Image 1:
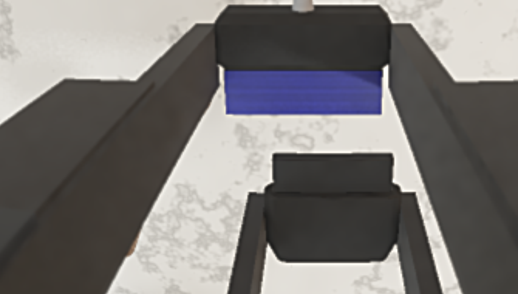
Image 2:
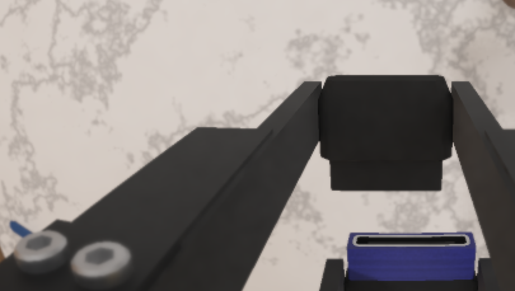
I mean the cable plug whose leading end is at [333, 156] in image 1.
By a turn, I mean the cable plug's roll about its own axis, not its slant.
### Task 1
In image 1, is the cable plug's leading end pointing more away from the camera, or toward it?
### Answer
Toward

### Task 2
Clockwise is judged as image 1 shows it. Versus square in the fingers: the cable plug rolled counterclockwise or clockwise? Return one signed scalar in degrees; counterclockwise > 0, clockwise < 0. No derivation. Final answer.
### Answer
0
